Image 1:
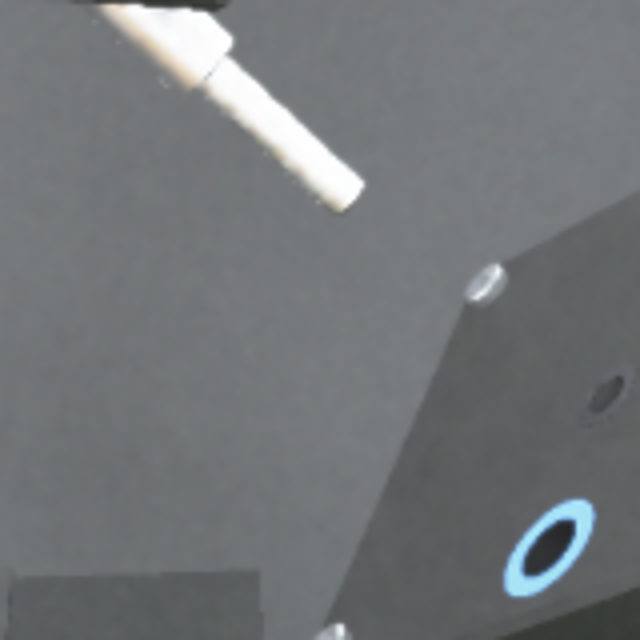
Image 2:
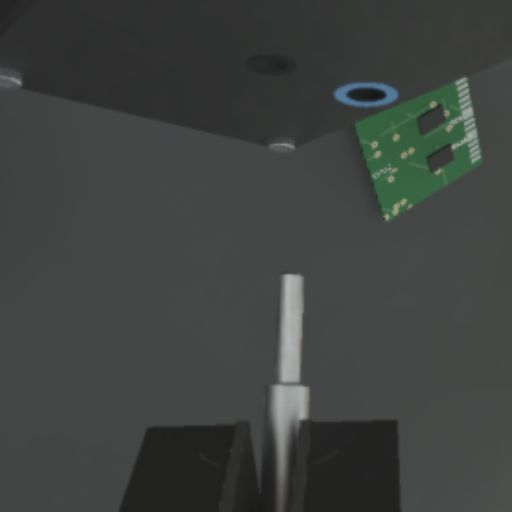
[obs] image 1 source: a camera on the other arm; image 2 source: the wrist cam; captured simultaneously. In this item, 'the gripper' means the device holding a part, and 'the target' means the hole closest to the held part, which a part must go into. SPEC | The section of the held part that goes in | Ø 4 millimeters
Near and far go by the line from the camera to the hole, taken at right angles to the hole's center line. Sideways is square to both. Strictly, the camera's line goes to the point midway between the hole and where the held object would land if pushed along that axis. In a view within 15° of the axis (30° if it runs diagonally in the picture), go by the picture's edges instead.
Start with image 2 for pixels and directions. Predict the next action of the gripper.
Tilt the part's rear end 3° right, pivoting on its leading end. Shift the part 2.4 mm left and 2.4 mm towards the camera. Then push it straight in.
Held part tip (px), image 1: (351, 203)
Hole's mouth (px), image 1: (606, 395)
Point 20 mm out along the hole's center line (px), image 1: (462, 263)
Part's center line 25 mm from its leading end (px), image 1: (145, 12)
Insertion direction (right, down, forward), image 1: [0.70, 0.61, 0.39]
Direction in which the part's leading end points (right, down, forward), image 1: [0.71, 0.63, 0.33]
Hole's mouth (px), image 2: (271, 64)
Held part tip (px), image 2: (291, 272)
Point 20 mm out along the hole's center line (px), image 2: (274, 191)
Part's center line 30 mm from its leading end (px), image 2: (284, 462)
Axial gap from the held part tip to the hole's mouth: 32.4 mm
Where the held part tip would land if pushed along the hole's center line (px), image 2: (286, 71)
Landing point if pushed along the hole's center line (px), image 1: (592, 422)

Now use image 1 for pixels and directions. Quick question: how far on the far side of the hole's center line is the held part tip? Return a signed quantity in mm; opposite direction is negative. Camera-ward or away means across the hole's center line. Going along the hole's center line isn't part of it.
-1.8
